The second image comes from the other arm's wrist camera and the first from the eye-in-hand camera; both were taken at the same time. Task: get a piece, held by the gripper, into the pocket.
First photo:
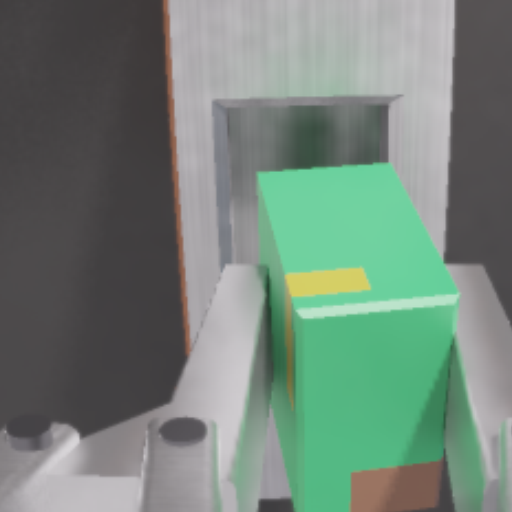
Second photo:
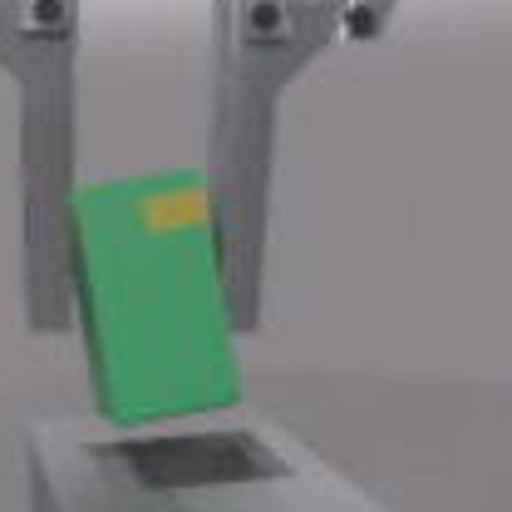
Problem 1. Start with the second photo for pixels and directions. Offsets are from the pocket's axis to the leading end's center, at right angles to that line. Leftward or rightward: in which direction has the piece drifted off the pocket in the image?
Leftward
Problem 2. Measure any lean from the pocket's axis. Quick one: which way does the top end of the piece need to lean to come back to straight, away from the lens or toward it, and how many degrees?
Toward the lens, 5°
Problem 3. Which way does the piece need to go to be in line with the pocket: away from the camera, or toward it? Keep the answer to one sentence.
It needs to go toward the camera.
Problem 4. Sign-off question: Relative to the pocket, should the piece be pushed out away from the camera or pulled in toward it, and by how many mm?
In toward the camera, 2.6 mm
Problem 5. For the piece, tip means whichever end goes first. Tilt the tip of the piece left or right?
Left
